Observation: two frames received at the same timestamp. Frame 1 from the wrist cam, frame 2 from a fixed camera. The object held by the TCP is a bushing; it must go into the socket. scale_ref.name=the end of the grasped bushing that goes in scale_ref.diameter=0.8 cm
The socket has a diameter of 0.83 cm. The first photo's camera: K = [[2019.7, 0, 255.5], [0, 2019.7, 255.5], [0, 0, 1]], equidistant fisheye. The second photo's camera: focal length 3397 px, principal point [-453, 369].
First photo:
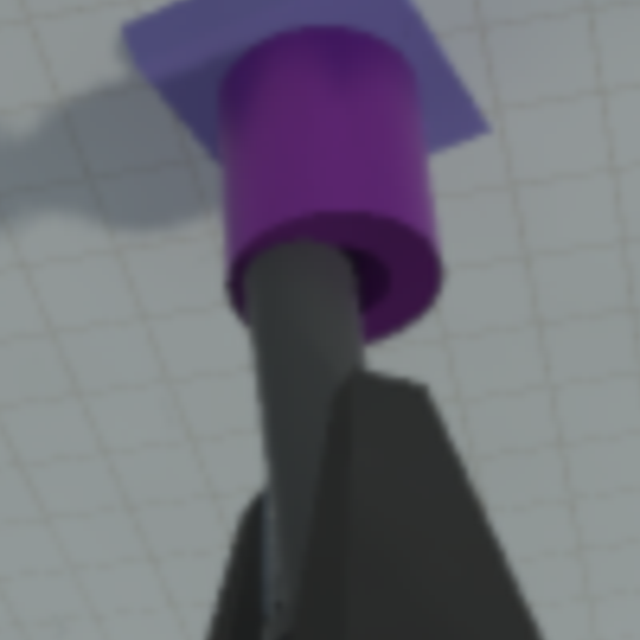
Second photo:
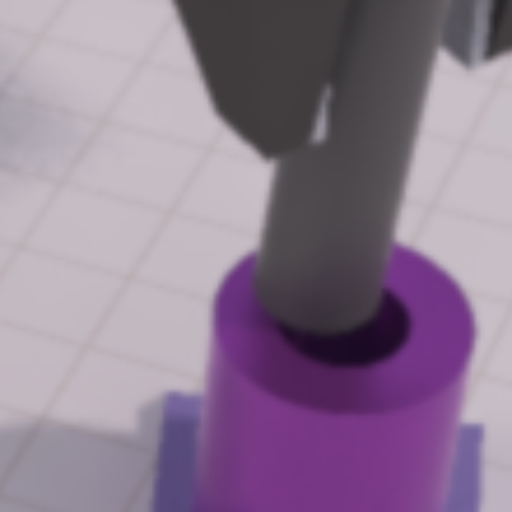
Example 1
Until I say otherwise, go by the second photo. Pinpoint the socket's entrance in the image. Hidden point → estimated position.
[343, 320]
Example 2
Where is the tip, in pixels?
[316, 286]
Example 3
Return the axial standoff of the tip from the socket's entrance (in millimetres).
0 mm
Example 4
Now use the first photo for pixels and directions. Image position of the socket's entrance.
[335, 283]
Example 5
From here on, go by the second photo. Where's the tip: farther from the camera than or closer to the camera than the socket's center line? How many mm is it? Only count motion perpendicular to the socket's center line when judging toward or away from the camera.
Farther, 2 mm
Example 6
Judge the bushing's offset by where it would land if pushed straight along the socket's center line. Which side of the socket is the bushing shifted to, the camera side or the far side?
The far side, 2 mm.
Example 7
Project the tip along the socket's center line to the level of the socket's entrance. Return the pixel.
[315, 291]
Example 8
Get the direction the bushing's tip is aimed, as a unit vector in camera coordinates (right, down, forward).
[0.01, 0.69, 0.72]
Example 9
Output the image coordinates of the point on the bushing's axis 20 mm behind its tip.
[368, 44]
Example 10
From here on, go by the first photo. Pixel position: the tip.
[298, 278]
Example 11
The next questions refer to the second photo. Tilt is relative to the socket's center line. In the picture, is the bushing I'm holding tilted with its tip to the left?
Yes
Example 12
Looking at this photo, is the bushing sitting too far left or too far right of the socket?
It's sitting too far left.
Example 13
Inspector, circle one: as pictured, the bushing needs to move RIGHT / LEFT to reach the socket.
Right
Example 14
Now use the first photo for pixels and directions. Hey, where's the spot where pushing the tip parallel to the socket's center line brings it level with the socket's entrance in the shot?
[298, 274]
